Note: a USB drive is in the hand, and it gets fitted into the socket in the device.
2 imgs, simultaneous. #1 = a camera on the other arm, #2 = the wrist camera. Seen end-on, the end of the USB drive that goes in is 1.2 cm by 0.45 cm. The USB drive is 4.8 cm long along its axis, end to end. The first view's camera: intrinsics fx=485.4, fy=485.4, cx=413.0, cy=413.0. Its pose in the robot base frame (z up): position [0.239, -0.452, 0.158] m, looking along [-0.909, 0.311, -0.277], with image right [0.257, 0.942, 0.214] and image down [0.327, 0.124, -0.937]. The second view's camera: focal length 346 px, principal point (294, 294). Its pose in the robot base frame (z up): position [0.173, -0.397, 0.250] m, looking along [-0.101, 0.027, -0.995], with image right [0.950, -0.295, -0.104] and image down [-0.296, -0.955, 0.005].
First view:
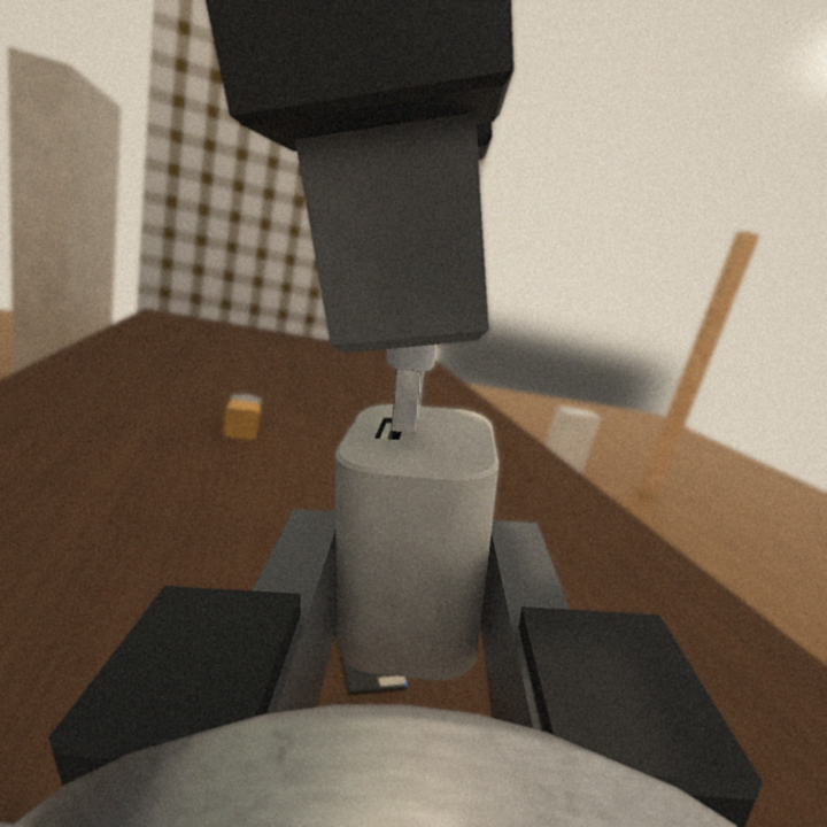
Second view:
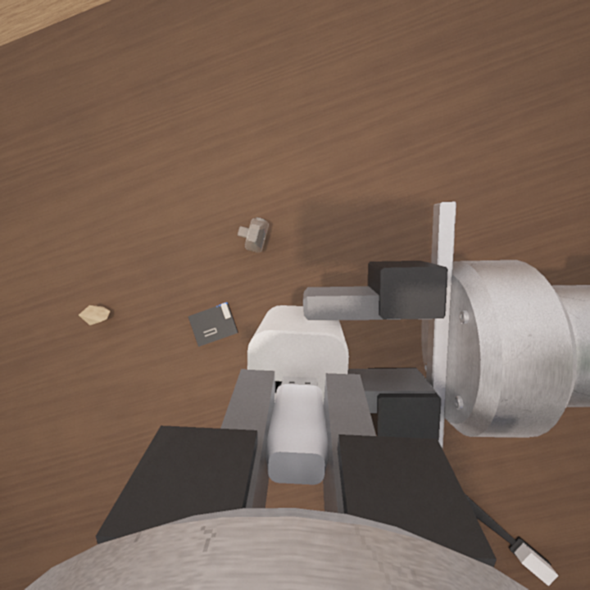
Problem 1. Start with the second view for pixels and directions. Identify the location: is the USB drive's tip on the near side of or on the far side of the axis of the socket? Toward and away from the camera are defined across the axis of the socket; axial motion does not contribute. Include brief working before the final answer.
The second view: leading end at (299, 383), socket at (291, 387)
The first view: leading end at (406, 420), socket at (390, 428)
Let g be the gap along the axis, d the offset away from the second view's camera, and s the offset to the right in the second view
s ≈ 2.6 mm
In the second view it looks -2.0 mm out along the axis: 0.42 g + 0.91 d - 0.02 s = -2.0
In the first view it looks 1.5 mm out along the axis: 0.93 g + 0.07 d - 0.35 s = 1.5
Solving: g = 2.9 mm, d = -3.5 mm
Final answer: Near side
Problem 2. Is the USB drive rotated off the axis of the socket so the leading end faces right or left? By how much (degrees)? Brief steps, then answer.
Leading end at (299, 383)
30 mm back along its center line: (298, 425)
If it were straight, that would be at (295, 430)
The difference has a component of 1.9 px right
At about 3.79 px/mm, that's 1.9 / 3.79 = 0.5 mm
Its rear end leans asin(0.5 / 30) = 1° that way, so its leading end points left
Final answer: Left, 1°
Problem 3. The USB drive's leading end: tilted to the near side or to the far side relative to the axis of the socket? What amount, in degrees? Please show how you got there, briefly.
If it were straight, the USB drive would be seen about 24° from end-on
It's seen about 21° from end-on
Its rear end leans 24 - 21 = 3° to the near side, so its leading end points to the far side
Final answer: Far side, 3°
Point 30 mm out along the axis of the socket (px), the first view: (396, 274)
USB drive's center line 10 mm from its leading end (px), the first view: (411, 371)
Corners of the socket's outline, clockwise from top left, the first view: (383, 417), (406, 418), (399, 440), (374, 438)
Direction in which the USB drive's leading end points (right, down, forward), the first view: [-0.10, 0.93, 0.35]
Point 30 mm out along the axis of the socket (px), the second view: (285, 435)
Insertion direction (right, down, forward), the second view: [0.05, -0.17, 0.98]
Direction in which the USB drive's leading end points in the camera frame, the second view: [0.03, -0.12, 0.99]
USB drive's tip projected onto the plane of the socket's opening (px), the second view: (300, 379)
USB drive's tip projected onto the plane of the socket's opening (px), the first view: (405, 434)
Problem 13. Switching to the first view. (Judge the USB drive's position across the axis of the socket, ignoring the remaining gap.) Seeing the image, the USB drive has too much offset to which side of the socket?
The right
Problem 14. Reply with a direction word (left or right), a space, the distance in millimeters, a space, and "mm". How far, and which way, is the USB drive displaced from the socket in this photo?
right 3.0 mm
